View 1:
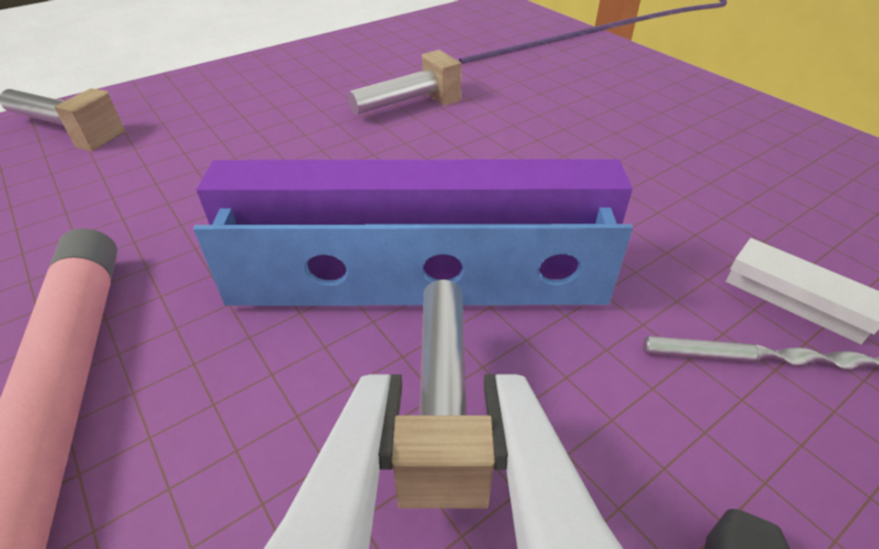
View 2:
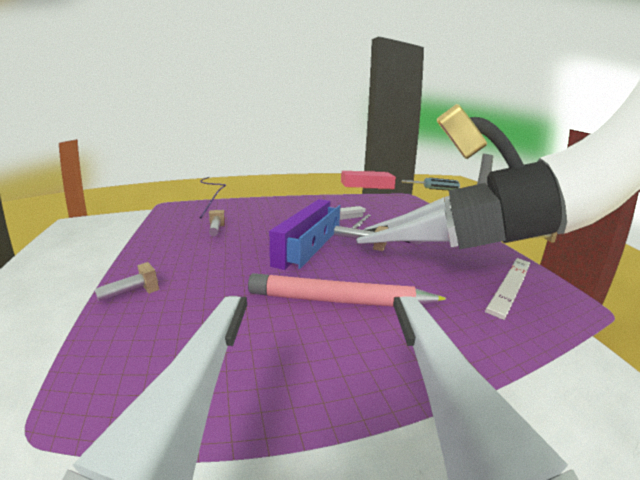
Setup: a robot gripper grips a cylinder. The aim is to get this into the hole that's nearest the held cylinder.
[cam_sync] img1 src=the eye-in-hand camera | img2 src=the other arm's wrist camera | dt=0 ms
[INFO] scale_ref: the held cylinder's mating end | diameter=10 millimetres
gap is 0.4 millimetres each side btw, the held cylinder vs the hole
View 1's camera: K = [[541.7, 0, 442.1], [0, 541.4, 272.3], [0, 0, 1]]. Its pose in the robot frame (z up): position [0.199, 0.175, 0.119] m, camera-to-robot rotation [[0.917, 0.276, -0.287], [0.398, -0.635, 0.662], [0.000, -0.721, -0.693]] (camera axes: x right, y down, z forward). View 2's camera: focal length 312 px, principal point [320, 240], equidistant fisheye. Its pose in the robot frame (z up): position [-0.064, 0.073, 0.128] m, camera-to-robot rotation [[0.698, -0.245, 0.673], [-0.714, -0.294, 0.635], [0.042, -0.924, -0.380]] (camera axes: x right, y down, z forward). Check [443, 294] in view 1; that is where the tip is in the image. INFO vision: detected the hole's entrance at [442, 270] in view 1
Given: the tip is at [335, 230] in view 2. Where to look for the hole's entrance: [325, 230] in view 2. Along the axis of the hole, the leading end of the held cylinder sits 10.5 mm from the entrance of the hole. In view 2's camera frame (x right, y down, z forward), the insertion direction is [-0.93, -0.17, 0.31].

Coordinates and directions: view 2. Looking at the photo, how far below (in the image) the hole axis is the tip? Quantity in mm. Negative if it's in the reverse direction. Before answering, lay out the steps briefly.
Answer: Tip at [335, 230], hole at [325, 230]
Gap along the axis ≈ 10.5 mm
Pushed straight in, it lands at [325, 229]
Its miss has a component of 1.4 px up in the image
Scale that way ≈ 0.99 px/mm
Offset = 1.4 / 0.99 = 1.4 mm
Answer: -1.4
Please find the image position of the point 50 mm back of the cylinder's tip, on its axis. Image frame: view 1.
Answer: [443, 481]
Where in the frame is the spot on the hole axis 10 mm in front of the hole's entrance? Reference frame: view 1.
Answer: [443, 296]
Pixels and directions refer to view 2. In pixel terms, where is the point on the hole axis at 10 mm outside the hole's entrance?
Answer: [335, 232]
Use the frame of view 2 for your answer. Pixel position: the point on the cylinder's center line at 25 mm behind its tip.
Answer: [359, 234]
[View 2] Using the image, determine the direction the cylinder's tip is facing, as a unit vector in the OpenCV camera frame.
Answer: [-0.93, -0.16, 0.32]
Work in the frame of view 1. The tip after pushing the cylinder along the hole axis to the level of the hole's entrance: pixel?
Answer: [442, 266]
